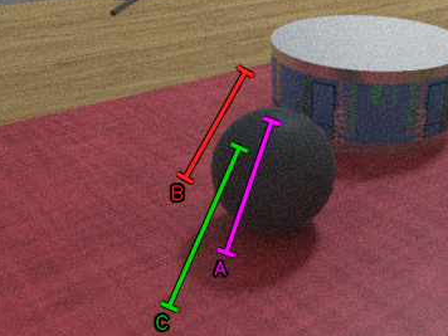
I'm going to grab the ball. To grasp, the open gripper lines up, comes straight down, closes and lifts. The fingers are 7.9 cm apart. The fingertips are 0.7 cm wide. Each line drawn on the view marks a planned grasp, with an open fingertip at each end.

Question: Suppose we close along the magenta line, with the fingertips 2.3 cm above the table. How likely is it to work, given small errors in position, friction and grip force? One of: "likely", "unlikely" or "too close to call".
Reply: likely
